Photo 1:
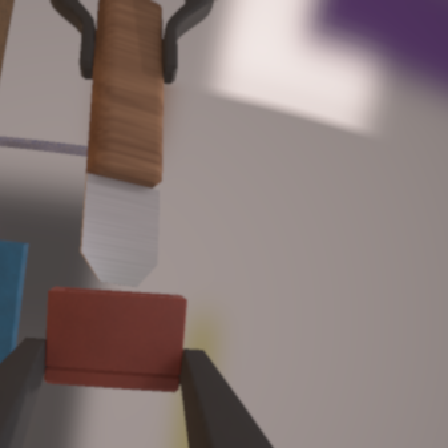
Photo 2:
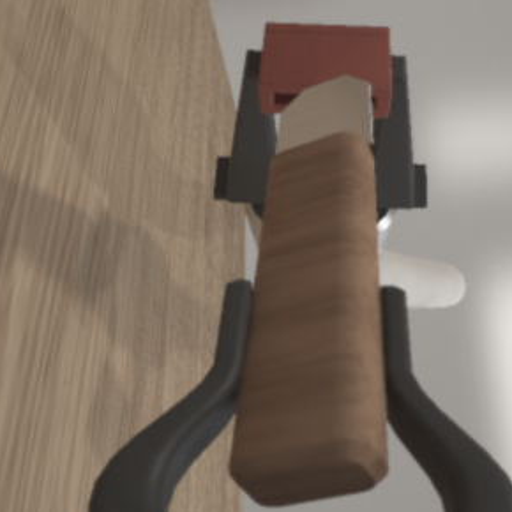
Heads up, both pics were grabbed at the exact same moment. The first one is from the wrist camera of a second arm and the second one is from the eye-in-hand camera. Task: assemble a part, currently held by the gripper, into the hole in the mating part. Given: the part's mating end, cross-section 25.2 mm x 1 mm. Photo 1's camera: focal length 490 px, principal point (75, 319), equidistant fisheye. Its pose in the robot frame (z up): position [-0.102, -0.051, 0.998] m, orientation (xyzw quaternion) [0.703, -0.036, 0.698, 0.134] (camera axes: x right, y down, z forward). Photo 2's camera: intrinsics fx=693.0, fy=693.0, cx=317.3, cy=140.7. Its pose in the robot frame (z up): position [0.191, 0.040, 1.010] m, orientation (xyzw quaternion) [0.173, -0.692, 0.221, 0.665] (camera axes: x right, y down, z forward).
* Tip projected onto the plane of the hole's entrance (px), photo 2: (325, 79)
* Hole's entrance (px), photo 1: (118, 292)
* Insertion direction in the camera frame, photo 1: [-0.05, 0.99, 0.15]
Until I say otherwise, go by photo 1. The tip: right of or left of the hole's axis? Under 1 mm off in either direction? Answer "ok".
ok
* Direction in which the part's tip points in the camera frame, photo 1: [-0.07, 0.99, -0.11]
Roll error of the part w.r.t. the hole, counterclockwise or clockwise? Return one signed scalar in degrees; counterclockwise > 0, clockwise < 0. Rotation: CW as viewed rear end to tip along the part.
26
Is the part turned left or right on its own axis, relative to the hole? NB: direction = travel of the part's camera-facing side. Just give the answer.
Right
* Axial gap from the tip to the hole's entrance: 1.5 mm
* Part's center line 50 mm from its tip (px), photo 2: (319, 209)
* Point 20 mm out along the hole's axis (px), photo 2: (322, 159)
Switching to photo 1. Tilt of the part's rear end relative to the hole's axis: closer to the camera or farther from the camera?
Farther
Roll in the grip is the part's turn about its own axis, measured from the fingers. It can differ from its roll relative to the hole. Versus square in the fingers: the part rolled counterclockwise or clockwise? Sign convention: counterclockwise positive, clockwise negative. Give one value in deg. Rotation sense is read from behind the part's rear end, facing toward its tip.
26
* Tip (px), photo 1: (118, 284)
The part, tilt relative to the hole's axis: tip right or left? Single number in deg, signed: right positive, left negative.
0
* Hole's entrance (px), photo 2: (324, 102)
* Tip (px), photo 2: (325, 83)
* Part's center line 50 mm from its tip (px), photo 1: (126, 133)
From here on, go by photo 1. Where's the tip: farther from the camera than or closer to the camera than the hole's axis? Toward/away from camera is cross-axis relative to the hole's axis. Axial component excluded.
Farther
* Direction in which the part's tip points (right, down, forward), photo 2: [0.03, -0.61, 0.79]
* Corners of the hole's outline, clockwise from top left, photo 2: (272, 94), (376, 98), (375, 109), (273, 105)
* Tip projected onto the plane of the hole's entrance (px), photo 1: (118, 289)
